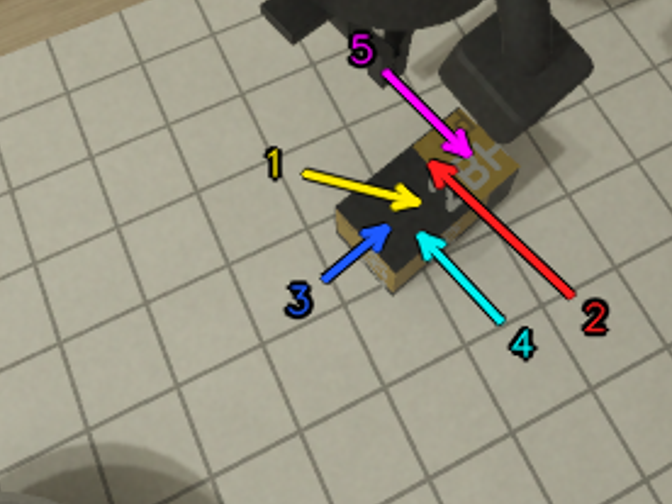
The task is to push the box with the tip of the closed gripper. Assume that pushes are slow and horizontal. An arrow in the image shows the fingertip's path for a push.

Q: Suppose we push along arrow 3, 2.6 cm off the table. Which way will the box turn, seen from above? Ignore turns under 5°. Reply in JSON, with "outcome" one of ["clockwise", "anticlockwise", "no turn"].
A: {"outcome": "no turn"}
